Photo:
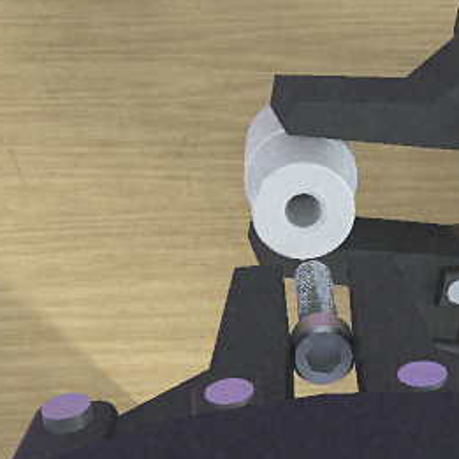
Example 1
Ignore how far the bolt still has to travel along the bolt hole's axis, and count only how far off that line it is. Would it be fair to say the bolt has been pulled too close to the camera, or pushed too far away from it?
pulled
